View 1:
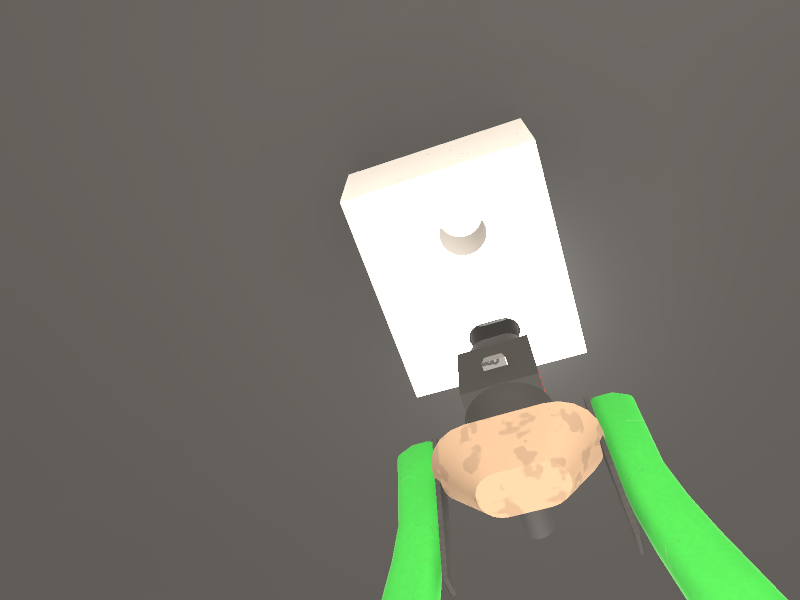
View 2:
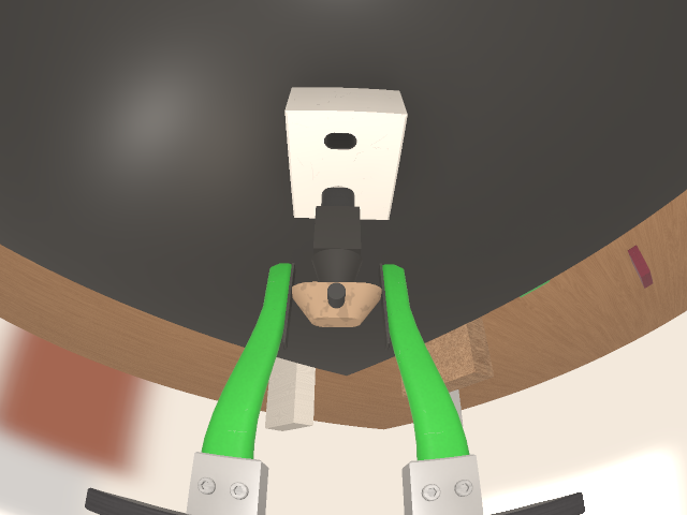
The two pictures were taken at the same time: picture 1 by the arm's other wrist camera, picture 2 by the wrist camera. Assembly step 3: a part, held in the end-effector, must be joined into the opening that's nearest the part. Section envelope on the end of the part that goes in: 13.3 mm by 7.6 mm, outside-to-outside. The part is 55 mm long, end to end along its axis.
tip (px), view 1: (497, 349)
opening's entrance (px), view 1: (494, 334)
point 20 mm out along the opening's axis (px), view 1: (502, 373)
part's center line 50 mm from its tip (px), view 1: (520, 472)
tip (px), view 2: (338, 193)
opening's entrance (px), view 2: (340, 141)
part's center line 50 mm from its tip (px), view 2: (336, 308)
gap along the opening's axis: 0.0242 m
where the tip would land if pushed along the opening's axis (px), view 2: (338, 159)
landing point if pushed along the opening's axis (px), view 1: (487, 304)
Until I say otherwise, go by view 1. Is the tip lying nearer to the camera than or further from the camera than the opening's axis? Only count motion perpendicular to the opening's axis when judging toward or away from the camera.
nearer
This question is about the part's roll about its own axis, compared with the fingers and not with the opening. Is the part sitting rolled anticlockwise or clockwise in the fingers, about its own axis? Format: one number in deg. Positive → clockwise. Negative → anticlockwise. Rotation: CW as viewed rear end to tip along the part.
0
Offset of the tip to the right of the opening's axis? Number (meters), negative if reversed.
-0.0002
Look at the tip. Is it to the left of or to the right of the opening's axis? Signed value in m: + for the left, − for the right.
0.0002
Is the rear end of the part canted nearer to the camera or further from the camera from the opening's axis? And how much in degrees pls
nearer, 7°
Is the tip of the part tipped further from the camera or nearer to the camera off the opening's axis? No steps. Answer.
further
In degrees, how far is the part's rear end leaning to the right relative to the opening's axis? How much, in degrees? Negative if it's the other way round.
0
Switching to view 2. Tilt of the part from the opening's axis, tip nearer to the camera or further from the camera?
nearer
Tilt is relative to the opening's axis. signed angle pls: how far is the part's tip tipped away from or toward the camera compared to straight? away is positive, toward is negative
-7°
